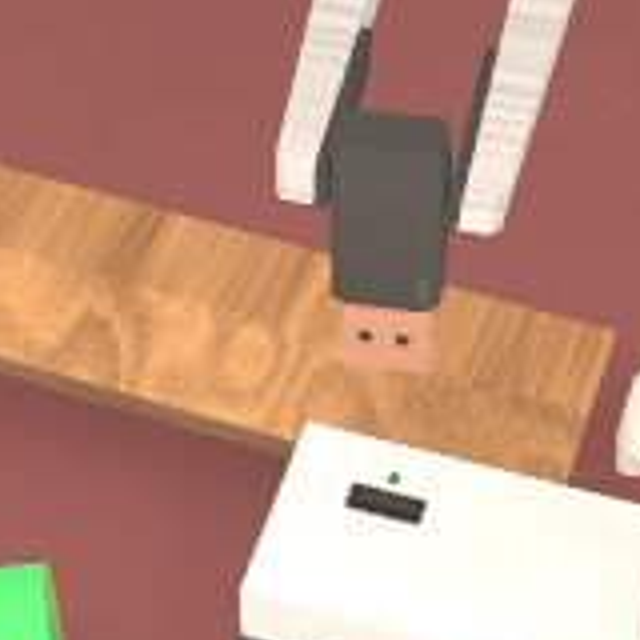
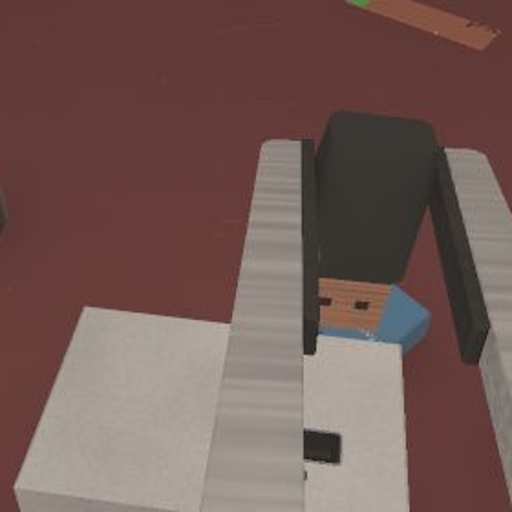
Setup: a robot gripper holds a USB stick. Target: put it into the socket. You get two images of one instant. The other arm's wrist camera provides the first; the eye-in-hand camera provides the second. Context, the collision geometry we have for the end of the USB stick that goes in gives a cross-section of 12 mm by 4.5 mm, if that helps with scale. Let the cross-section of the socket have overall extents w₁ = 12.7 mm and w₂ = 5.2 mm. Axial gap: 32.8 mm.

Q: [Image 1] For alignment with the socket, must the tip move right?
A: Yes
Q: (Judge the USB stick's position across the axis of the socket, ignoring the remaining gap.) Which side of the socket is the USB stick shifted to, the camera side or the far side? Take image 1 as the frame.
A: The camera side, 0.8 mm.
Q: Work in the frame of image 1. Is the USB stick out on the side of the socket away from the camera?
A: No
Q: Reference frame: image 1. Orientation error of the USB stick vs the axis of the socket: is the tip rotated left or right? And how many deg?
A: Right, 4.3°
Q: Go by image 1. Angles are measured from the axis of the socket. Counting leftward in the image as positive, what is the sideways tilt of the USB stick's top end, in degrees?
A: 4.3°
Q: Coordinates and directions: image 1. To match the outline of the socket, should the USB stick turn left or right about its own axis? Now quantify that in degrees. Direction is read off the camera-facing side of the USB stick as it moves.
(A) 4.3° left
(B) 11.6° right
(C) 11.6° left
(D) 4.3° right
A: A
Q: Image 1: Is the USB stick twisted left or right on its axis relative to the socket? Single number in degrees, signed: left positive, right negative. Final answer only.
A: -4.3
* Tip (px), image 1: [386, 358]
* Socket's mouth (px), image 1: [385, 503]
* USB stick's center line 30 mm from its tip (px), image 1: [390, 168]
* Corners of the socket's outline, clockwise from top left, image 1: [352, 482], [427, 501], [419, 525], [344, 506]
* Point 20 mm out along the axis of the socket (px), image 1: [397, 418]
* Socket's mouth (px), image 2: [303, 444]
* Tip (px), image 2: [335, 315]
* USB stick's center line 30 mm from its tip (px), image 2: [375, 162]
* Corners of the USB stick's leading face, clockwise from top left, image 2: [295, 299], [374, 307], [377, 333], [295, 324]
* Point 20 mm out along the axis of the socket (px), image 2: [311, 373]
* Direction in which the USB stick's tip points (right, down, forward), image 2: [-0.10, 0.82, 0.56]
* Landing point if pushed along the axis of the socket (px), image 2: [318, 439]
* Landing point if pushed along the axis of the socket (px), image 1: [368, 505]
